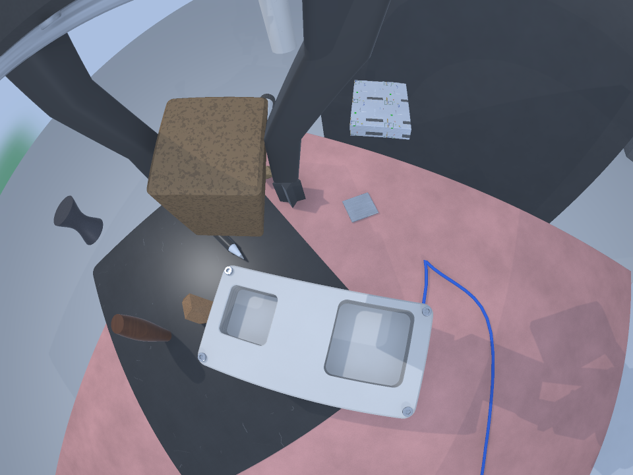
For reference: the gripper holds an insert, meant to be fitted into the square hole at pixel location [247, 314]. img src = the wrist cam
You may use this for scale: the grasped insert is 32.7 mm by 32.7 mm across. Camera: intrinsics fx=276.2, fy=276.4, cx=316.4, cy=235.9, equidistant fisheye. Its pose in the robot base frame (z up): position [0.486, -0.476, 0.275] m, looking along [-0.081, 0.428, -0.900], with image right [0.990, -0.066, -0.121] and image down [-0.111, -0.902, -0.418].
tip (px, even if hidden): (230, 202)
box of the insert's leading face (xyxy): [197, 172, 263, 234]
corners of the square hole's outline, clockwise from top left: (232, 283), (278, 295), (264, 347), (217, 331)
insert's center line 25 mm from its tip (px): (222, 182)
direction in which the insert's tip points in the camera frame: [-0.18, 0.19, 0.97]
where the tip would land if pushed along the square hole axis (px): (274, 261)
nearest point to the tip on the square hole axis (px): (183, 282)
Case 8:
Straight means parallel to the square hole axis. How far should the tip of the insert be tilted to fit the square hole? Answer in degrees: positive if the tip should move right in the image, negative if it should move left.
+16.9°
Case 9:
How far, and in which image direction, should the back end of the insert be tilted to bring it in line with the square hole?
16.9° to the left
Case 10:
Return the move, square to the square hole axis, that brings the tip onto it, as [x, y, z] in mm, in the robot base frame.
[-20.6, -38.0, 0.0]
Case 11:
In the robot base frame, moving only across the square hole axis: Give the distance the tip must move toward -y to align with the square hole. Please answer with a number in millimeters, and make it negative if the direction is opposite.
38.0
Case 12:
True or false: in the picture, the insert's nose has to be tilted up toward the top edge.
False
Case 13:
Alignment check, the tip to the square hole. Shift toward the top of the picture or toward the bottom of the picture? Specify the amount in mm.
39.3 mm down
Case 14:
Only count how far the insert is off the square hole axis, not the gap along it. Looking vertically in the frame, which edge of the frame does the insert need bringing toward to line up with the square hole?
The bottom edge
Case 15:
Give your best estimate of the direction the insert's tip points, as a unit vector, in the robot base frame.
[-0.27, 0.25, -0.93]
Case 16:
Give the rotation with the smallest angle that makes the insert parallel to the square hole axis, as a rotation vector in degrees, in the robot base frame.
[-15, -16, 0]
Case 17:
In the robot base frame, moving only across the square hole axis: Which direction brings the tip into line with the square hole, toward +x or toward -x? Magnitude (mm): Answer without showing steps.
20.6 mm -x
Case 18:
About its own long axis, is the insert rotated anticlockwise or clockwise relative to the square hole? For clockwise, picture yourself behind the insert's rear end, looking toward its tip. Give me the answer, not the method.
anticlockwise
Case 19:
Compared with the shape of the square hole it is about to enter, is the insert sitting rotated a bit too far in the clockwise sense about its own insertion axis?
No
